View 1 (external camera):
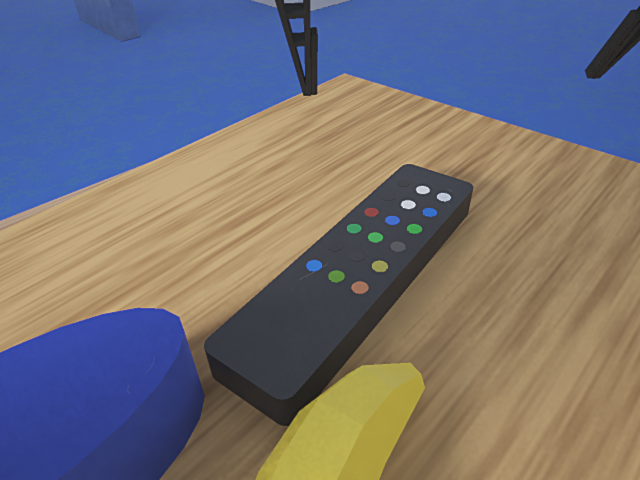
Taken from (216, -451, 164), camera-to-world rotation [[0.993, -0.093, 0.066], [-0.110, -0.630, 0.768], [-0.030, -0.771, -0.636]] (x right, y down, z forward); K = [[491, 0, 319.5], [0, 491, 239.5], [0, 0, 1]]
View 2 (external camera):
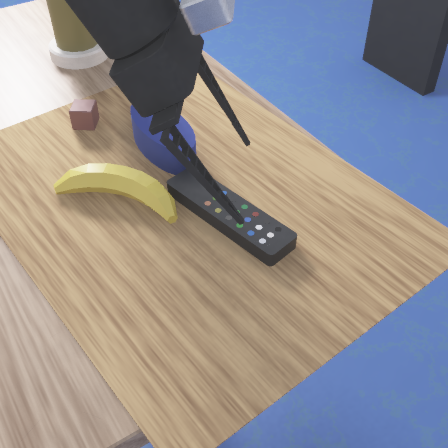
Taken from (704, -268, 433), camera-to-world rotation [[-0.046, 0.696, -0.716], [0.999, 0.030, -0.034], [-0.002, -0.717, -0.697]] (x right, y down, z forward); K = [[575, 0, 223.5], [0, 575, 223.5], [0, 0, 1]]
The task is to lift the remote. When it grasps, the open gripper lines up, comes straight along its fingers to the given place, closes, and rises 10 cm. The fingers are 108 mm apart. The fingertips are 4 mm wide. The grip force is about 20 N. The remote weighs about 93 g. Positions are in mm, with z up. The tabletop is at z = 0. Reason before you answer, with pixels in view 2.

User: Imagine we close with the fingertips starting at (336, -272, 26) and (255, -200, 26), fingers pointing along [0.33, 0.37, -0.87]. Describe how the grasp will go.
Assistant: Open fingertips: (238, 261) and (309, 206)
Their height above the table: 26 mm
Way in: clear.
Between the pads: nothing. They close 9 mm short of it.
Answer: The fingers miss it, and close on air.
